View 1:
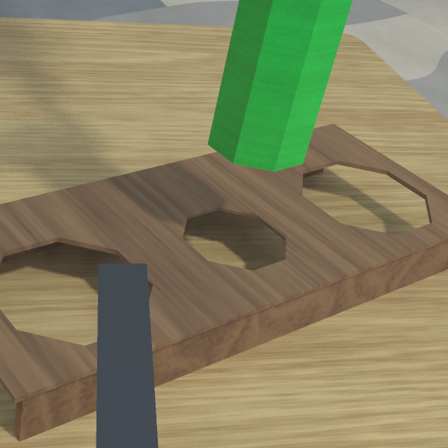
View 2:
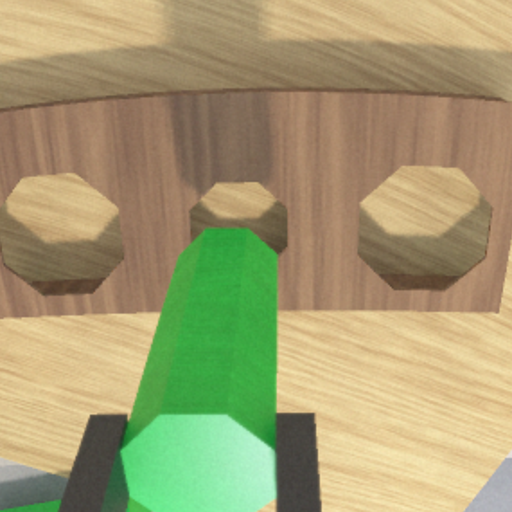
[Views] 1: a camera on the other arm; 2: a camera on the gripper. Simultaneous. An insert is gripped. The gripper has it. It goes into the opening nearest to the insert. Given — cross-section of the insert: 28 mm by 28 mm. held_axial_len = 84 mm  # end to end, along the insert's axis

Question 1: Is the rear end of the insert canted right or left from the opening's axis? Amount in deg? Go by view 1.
0°
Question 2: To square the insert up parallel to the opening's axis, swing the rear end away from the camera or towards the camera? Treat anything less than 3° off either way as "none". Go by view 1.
none
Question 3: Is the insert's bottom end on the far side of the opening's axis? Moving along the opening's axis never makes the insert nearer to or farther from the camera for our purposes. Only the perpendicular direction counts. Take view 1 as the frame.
no
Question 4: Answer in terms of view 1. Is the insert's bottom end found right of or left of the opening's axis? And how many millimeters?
left, 1 mm
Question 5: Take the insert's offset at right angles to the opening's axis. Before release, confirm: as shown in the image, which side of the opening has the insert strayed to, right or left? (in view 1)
Left
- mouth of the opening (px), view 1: (234, 236)
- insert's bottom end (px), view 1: (256, 144)
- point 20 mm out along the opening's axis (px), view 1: (248, 183)
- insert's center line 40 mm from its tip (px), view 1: (290, 12)
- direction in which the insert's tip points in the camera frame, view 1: [-0.11, 0.78, 0.61]
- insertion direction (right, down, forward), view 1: [-0.11, 0.79, 0.61]
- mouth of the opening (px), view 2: (238, 229)
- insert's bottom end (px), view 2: (228, 273)
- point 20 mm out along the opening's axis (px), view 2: (235, 253)
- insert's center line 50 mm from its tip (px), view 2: (214, 371)
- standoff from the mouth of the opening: 34 mm
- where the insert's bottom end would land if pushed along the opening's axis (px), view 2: (235, 229)
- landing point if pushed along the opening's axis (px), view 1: (231, 237)
